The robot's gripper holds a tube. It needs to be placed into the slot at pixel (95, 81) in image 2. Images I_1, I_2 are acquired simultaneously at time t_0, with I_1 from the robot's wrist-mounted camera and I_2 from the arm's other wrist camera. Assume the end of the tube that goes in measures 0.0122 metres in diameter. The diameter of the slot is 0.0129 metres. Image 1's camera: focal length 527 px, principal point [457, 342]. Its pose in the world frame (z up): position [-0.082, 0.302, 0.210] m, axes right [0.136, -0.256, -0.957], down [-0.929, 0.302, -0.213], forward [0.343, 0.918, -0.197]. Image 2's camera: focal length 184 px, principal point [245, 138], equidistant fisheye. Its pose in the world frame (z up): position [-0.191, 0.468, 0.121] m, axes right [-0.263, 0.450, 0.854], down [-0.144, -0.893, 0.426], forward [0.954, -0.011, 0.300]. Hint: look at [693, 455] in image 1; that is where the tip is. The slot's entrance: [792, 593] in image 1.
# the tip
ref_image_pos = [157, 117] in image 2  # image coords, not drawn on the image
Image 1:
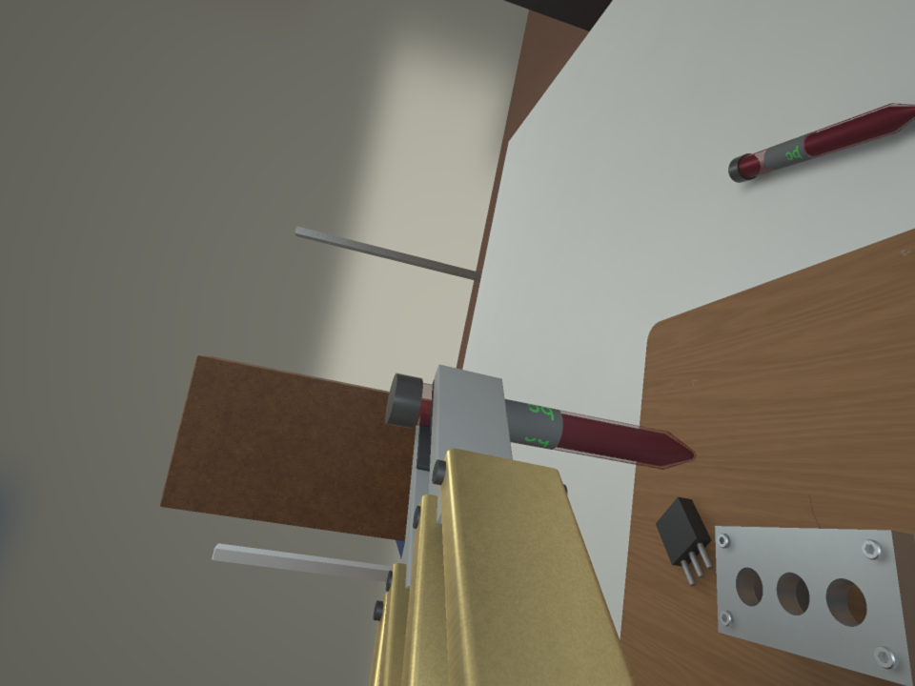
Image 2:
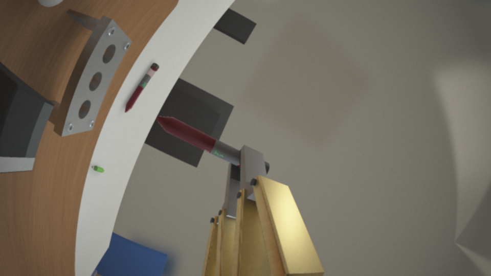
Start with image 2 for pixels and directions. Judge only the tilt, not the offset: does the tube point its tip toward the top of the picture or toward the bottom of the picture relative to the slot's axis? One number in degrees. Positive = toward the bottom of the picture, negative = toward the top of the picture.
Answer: -1
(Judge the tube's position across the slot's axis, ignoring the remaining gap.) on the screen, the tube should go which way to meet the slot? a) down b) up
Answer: b
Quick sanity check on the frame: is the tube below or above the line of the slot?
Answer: Below
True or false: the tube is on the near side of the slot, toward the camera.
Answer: False
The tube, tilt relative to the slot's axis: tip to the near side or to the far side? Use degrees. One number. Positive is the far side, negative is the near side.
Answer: 0
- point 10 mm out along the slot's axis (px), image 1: [766, 589]
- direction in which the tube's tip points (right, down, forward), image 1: [0.95, 0.21, 0.21]
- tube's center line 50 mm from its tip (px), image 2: [213, 146]
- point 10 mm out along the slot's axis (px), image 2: [106, 87]
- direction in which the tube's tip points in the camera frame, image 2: [-0.85, -0.44, -0.29]
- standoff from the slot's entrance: 42.0 mm
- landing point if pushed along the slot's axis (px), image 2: [114, 95]
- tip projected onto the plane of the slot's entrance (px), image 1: [800, 476]
